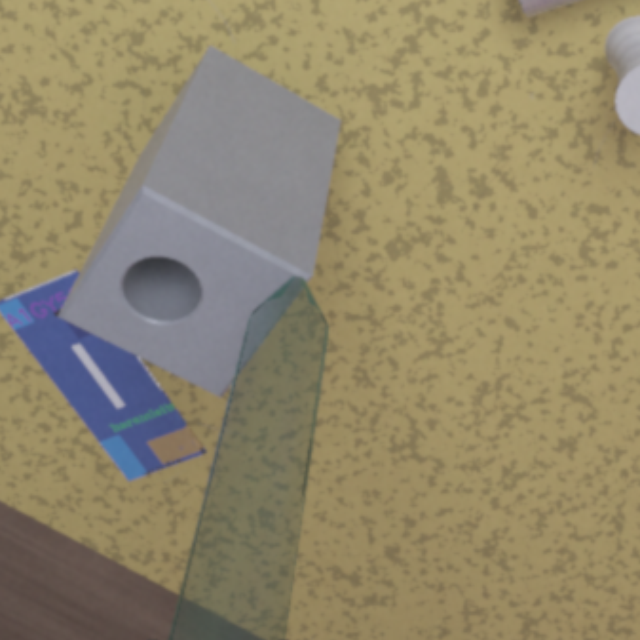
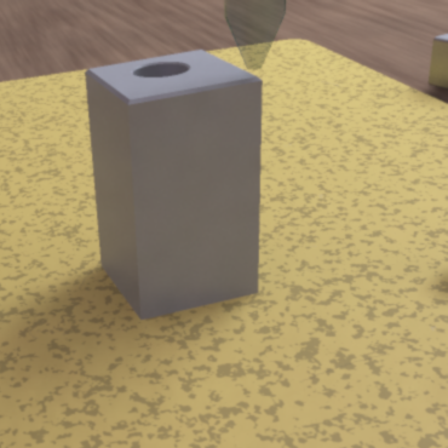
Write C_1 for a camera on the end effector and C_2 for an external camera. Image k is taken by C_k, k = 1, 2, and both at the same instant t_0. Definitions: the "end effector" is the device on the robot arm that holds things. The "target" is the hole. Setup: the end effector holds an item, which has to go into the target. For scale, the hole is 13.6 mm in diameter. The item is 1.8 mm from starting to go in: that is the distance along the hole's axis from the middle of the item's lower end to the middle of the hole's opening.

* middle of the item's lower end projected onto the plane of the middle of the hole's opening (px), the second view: (254, 75)
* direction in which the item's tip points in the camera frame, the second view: [0.11, 0.86, 0.50]
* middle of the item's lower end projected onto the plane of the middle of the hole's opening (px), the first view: (298, 277)
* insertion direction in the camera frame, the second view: [0.10, 0.87, 0.49]
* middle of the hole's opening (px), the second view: (160, 69)
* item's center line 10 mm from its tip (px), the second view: (254, 22)
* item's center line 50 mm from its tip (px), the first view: (247, 535)
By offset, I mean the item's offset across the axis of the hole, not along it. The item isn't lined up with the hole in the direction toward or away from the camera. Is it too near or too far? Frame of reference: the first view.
Too near
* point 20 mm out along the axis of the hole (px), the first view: (129, 373)
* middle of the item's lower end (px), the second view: (254, 67)
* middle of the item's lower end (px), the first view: (297, 283)
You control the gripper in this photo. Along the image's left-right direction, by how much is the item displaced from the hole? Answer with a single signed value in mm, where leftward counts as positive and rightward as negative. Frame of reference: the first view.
-21.8 mm
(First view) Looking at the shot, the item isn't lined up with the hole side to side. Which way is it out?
Right
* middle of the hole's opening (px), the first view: (161, 291)
